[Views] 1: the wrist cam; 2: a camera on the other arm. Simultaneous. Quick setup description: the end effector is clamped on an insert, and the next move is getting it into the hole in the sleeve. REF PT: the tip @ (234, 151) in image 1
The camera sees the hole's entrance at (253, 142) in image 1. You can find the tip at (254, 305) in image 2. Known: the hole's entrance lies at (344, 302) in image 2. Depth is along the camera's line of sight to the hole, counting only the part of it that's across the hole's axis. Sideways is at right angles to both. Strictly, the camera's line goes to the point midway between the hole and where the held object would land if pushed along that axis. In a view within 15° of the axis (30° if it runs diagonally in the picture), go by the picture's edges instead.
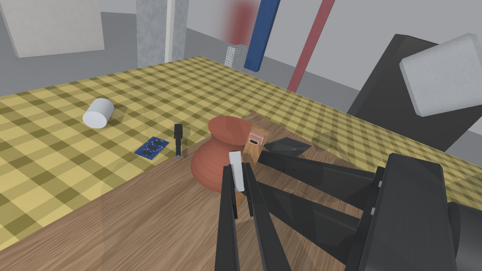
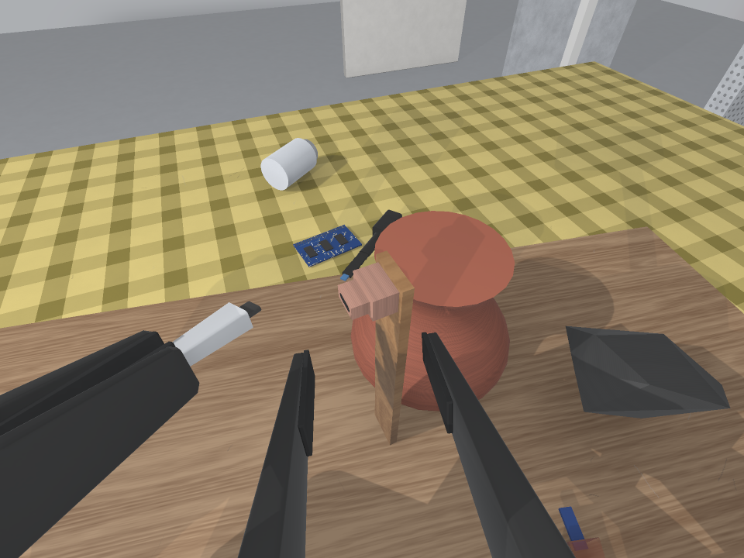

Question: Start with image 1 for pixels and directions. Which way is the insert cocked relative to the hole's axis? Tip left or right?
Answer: Left

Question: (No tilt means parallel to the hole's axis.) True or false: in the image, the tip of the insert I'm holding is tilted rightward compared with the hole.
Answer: False

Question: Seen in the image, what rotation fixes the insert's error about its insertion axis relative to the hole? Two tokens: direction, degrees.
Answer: clockwise 16.7

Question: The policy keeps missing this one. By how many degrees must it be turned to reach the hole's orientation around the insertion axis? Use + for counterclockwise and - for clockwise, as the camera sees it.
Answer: -16.7°

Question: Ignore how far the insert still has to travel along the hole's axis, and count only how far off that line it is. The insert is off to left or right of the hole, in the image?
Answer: Left

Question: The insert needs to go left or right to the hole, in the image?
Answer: Right
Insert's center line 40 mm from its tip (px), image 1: (239, 182)
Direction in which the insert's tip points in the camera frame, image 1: [-0.10, -0.47, 0.87]
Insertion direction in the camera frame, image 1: [0.35, -0.44, 0.83]
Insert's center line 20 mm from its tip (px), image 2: (197, 343)
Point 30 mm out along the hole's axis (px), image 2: (250, 336)
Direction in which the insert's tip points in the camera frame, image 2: [0.62, -0.49, 0.61]
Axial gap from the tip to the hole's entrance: 2.61 cm
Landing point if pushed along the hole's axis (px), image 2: (332, 279)
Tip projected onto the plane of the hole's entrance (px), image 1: (244, 137)
